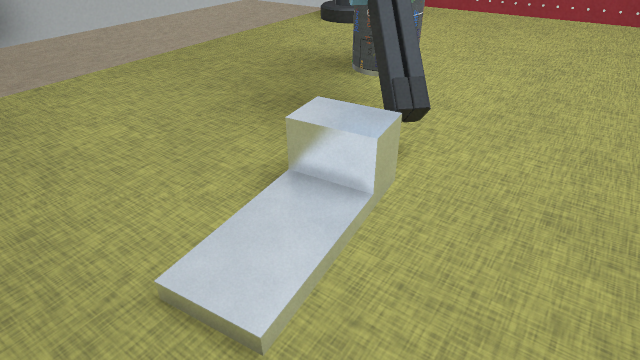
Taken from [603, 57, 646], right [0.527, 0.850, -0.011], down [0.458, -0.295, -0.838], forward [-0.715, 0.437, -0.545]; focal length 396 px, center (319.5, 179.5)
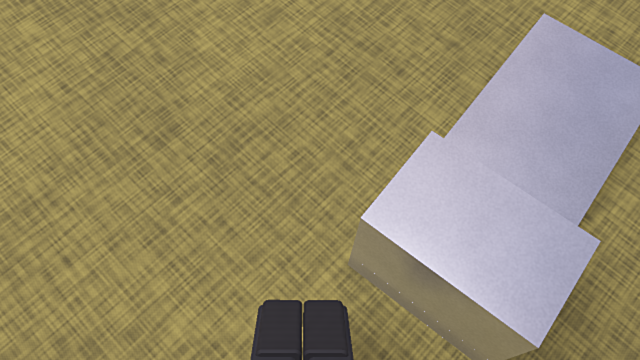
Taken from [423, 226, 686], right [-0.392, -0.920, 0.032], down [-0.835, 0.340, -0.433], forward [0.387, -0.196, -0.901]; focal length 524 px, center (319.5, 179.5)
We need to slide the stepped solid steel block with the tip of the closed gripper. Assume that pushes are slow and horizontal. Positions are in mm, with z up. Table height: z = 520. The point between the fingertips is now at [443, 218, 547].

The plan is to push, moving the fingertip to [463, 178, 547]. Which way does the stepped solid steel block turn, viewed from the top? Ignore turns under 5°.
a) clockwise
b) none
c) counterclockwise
a
